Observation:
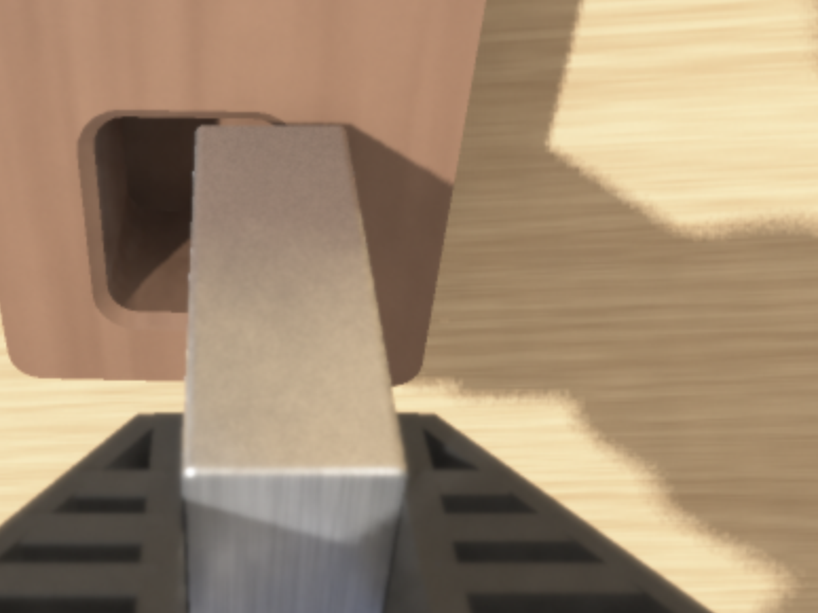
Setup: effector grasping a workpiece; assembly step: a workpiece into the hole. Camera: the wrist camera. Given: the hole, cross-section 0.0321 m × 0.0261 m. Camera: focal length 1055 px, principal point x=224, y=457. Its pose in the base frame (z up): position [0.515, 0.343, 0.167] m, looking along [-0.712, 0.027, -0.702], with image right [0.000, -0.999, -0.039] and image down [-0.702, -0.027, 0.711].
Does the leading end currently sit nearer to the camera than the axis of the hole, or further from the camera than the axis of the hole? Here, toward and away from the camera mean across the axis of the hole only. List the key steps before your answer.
Leading end at x=268, y=211, hole at x=191, y=230
Gap along the axis ≈ 2.6 mm
Pushed straight in, it lands at x=268, y=201
Its miss has a component of 34.0 px nearer to the camera
Scale that way ≈ 6.21 px/mm
Offset = 34.0 / 6.21 = 5.5 mm
So: Nearer

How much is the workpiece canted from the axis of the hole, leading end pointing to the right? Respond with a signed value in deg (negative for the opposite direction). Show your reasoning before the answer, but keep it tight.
Leading end at x=268, y=211
50 mm back along its center line: x=283, y=470
If it were straight, that would be at x=263, y=479
The difference has a component of 18.2 px to the right
At about 9.79 px/mm, that's 18.2 / 9.79 = 1.9 mm
Its tail end leans asin(1.9 / 50) = 2° that way, so its leading end points to the left
So: -2

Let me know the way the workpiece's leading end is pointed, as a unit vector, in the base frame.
[-0.03, 0.04, -1.00]

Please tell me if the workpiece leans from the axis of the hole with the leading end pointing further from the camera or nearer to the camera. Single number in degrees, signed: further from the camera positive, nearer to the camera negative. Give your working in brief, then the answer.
If it were straight, the workpiece would be seen about 32° from end-on
It's seen about 31° from end-on
Its tail end leans 32 - 31 = 1° nearer to the camera, so its leading end points further from the camera
So: 1

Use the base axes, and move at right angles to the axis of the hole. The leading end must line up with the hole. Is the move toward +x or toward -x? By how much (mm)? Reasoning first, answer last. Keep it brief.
Move to the right ≈ -10.5 mm, along [-0.05, -1.00, 0.00]
Move further from the camera ≈ 5.5 mm, along [-1.00, 0.05, 0.00]
x: -10.5 × -0.05 + 5.5 × -1.0 = -5.0 mm
So: -x, 5.0 mm

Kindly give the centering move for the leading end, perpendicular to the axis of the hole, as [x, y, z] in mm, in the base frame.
[-4.9, 10.8, 0.0]

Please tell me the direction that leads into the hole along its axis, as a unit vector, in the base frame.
[0.00, 0.00, -1.00]

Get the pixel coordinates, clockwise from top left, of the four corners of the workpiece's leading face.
x=195, y=124, x=347, y=124, x=332, y=289, x=198, y=289

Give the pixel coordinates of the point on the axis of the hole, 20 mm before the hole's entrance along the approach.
x=181, y=318

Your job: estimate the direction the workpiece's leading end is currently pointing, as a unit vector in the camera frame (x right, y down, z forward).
[0.00, -0.69, 0.72]
